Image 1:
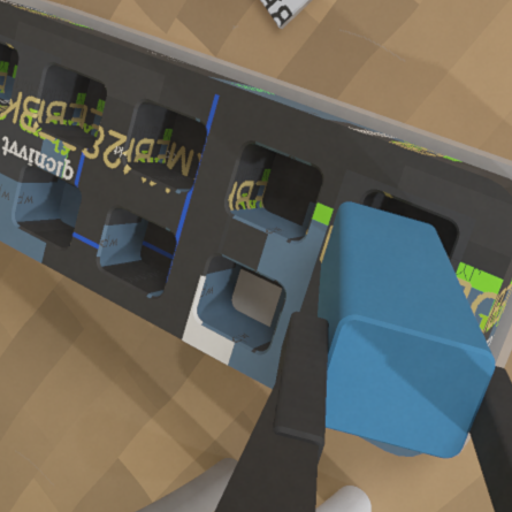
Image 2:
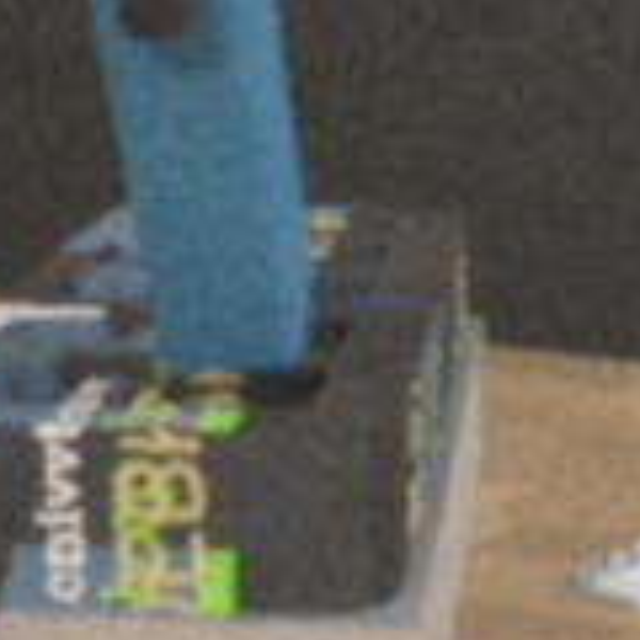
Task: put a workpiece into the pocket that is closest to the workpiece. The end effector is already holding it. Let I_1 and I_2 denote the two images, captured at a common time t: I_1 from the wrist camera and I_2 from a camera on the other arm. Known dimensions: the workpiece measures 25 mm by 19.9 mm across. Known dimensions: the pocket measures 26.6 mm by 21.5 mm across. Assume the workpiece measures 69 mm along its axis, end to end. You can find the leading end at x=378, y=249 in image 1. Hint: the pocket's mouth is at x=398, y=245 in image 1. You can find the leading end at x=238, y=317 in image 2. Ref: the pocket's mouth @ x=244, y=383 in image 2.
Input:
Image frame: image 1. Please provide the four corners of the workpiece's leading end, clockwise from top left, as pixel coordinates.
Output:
x=342, y=201, x=435, y=228, x=411, y=296, x=321, y=270

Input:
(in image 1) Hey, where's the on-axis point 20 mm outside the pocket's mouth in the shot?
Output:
x=370, y=252

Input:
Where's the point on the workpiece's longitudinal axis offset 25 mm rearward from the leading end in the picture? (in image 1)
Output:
x=384, y=286

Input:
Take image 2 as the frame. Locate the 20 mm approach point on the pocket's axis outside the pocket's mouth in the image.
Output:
x=244, y=246

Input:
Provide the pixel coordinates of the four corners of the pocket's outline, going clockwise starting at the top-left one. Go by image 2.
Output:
x=186, y=362, x=329, y=366, x=308, y=406, x=154, y=402

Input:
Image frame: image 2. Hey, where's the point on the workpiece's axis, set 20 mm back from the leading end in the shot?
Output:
x=219, y=202

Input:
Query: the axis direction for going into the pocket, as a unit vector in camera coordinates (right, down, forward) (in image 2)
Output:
[0.00, 0.99, 0.17]

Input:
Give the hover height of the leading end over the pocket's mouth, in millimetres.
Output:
9 mm

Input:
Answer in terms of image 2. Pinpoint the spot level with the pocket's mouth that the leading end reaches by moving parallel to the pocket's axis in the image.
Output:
x=239, y=380

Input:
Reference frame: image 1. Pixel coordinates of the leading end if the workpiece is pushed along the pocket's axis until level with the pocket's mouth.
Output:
x=390, y=246

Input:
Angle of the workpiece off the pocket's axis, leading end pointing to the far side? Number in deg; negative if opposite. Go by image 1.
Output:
+20

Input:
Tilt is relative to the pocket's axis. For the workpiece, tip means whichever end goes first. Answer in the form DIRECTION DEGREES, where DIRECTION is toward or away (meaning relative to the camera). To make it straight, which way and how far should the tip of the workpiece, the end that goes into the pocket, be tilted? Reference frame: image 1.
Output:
toward 20

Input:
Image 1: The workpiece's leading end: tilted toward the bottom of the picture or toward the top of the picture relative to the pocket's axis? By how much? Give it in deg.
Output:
up, 18°

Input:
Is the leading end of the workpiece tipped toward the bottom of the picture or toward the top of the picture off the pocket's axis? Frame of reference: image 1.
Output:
up

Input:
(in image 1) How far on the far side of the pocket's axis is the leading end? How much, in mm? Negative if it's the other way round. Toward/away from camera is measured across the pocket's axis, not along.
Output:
+2

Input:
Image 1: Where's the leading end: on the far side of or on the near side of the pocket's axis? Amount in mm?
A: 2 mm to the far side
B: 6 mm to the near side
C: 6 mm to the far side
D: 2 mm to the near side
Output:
A

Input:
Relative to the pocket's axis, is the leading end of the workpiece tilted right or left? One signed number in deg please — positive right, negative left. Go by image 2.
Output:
+7

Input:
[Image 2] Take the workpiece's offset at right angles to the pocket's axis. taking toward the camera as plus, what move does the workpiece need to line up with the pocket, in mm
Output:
+2 mm

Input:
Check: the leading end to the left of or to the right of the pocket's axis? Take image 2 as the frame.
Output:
left
